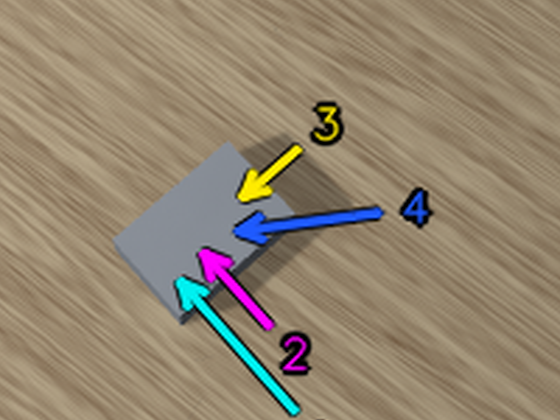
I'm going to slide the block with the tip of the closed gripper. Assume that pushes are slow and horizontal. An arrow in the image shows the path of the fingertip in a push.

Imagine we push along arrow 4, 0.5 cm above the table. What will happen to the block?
It slides along with almost no turn.
